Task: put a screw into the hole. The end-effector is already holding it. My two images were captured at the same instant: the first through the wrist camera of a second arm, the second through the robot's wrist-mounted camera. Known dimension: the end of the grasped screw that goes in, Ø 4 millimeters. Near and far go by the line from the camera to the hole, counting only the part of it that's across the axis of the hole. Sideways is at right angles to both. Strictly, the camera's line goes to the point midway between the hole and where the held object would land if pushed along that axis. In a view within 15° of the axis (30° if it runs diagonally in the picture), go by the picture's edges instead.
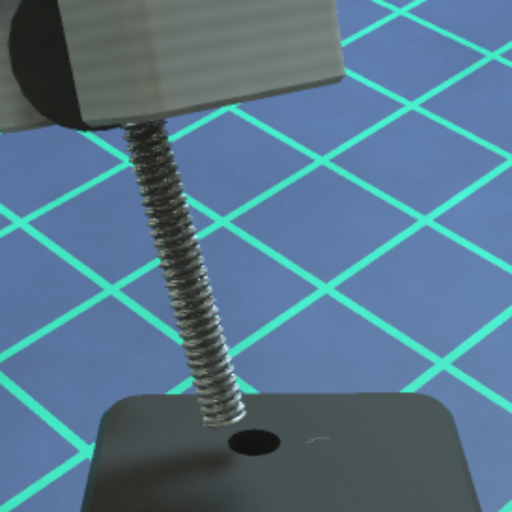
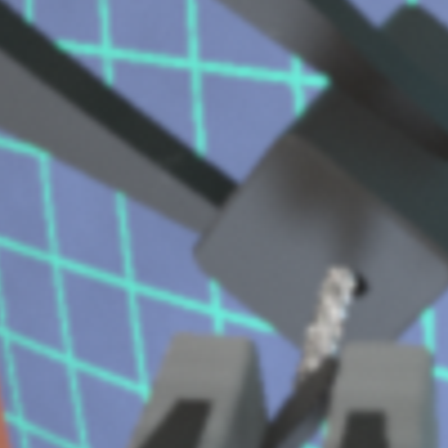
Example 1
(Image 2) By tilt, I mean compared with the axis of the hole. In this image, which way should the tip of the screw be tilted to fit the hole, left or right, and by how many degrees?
Right, 9 degrees
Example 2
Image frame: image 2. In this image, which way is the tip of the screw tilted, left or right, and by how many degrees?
Left, 9 degrees
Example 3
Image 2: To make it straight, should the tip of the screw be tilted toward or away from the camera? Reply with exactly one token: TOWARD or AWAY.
TOWARD
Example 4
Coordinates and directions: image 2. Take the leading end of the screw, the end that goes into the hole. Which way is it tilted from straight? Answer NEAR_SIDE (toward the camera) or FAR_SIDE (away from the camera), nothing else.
FAR_SIDE
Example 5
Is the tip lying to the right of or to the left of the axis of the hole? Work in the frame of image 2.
left
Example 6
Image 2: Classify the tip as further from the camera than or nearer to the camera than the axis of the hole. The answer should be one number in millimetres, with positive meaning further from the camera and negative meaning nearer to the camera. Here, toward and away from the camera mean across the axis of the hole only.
-2.8
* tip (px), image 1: x=225, y=420
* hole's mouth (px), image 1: x=254, y=442
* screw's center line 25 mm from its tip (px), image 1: x=148, y=145
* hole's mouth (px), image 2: x=352, y=283
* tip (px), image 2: x=340, y=279
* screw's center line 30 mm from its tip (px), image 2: x=303, y=401
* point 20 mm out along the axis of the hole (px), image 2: x=296, y=367
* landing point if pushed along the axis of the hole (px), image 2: x=349, y=265
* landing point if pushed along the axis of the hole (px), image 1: x=226, y=454
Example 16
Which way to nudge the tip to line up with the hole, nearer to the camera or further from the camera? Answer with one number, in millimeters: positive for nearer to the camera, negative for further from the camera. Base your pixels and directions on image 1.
-2.1
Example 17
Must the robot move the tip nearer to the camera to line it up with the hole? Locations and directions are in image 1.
no
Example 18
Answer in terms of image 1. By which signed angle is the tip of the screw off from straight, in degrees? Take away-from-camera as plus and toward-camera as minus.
-8°
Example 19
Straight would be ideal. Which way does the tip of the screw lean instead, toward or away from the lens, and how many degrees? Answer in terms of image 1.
Toward the lens, 8°
